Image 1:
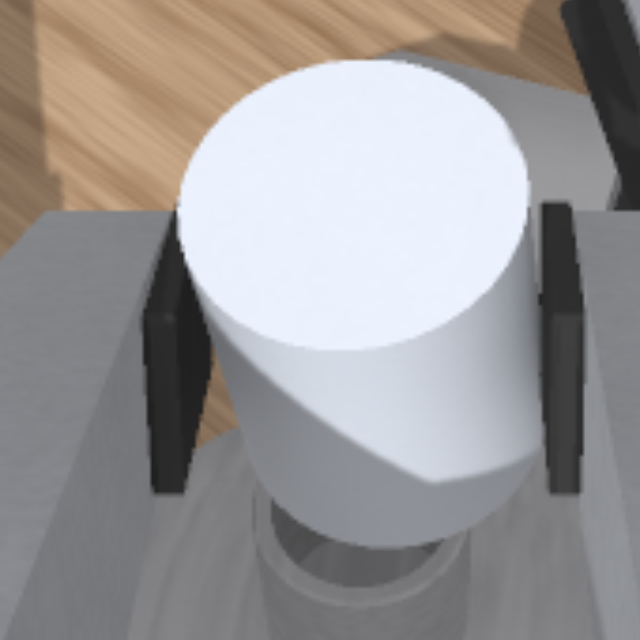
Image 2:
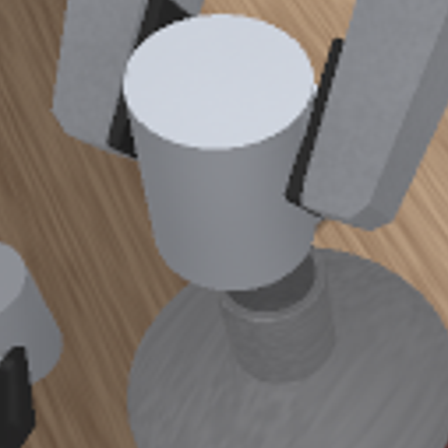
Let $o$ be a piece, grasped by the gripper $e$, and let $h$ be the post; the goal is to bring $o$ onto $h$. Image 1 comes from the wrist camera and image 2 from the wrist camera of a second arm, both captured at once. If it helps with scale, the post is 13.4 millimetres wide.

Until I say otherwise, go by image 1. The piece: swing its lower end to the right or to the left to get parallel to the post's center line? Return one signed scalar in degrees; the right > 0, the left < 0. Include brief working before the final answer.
Lower end at [395, 413]
20 mm back along its center line: [356, 218]
If it were straight, that would be at [387, 206]
The difference has a component of 32.0 px to the left
At about 19.79 px/mm, that's 32.0 / 19.79 = 1.6 mm
Its upper end leans asin(1.6 / 20) = 5° that way, so its lower end points to the right
Answer: -5
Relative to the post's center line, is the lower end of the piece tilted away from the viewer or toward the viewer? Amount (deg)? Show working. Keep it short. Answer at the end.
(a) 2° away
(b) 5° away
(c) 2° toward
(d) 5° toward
Lower end at [395, 413]
20 mm back along its center line: [356, 218]
If it were straight, that would be at [387, 206]
The difference has a component of 9.7 px toward the viewer
At about 15.93 px/mm, that's 9.7 / 15.93 = 0.6 mm
Its upper end leans asin(0.6 / 20) = 2° that way, so its lower end points away from the viewer
Answer: a
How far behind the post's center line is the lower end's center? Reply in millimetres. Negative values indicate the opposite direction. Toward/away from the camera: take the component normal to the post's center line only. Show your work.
Image 1: lower end at [395, 413], post at [360, 507]
Image 2: lower end at [235, 228], post at [269, 274]
Let g be the gap along the axis, d the offset away from image 1's camera, and s the offset to the right in image 1
s ≈ 2.4 mm
In image 1 it looks 5.3 mm out along the axis: 0.49 g + 0.87 d - 0.02 s = 5.3
In image 2 it looks 5.7 mm out along the axis: 0.61 g - 0.67 d + 0.42 s = 5.7
Solving: g = 8.9 mm, d = 1.1 mm
Answer: 1.1
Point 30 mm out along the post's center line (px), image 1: [341, 213]
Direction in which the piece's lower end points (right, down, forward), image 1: [0.08, 0.52, 0.85]
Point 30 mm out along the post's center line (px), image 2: [227, 80]
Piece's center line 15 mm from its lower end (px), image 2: [224, 130]
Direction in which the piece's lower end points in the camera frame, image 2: [-0.04, 0.50, 0.87]
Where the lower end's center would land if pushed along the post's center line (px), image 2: [247, 276]
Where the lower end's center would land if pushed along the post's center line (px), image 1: [398, 488]
